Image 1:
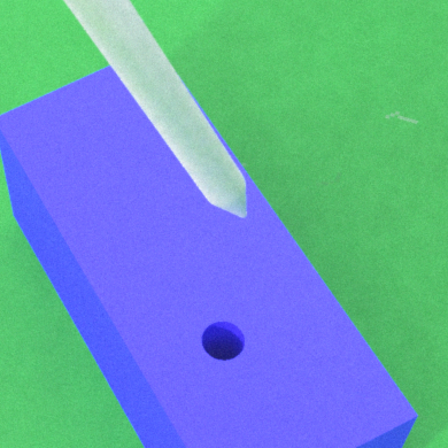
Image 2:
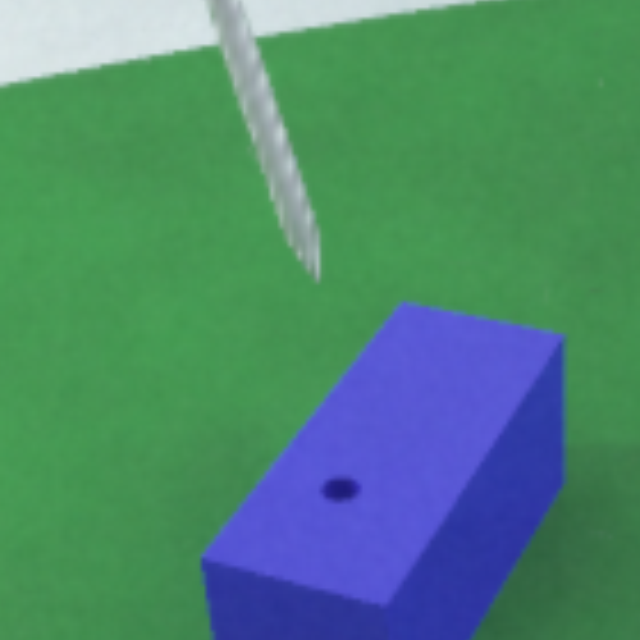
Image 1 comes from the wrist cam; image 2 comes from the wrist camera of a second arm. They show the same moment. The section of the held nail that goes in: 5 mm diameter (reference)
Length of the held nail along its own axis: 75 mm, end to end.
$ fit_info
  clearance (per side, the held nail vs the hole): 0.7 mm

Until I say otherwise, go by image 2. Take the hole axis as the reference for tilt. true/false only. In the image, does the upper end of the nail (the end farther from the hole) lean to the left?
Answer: true
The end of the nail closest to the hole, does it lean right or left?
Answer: It leans right.
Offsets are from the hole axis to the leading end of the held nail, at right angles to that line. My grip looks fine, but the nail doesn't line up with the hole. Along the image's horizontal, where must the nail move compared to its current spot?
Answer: To the right of it.
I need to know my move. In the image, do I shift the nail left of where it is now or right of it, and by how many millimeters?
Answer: Right of it, 1 mm
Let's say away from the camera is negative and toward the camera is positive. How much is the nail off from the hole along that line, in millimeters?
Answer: +1 mm
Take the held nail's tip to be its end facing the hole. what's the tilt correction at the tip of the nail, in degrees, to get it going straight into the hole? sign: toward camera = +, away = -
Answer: -16°
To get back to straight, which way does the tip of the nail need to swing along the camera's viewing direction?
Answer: Away from the camera
